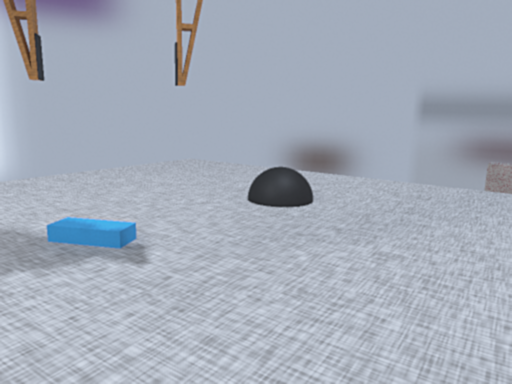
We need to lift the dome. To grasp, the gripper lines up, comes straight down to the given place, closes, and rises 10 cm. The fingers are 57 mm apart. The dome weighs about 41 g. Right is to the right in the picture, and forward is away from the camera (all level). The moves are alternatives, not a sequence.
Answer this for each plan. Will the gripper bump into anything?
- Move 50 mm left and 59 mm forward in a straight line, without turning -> No
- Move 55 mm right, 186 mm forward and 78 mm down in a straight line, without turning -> Yes
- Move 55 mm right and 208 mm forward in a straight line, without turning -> No
